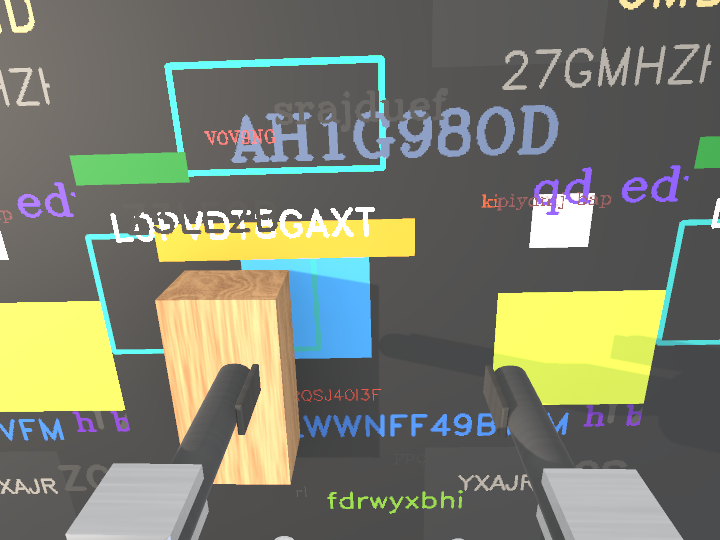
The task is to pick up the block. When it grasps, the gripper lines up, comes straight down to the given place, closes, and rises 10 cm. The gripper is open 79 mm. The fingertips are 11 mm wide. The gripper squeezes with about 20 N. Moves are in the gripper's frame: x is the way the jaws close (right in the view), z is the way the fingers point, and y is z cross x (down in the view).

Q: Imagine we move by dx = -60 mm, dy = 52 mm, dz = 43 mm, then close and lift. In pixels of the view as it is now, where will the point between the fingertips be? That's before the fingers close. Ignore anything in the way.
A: (245, 421)

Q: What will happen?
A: It's held firmly, and lifts cleanly.
